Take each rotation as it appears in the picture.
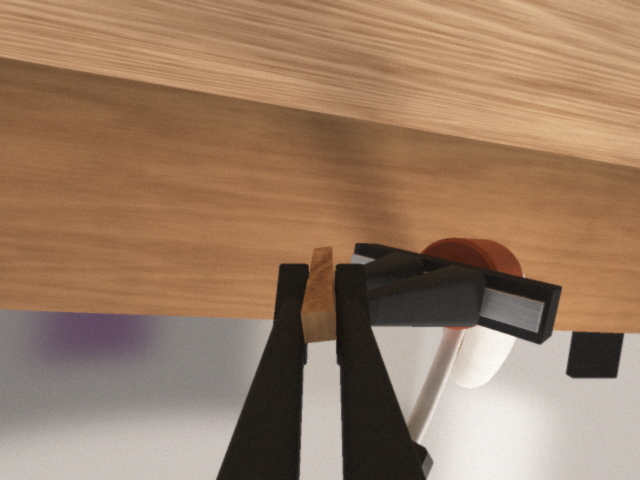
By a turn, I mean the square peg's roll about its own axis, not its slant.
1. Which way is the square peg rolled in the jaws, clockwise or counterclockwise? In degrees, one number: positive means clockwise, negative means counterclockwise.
-7
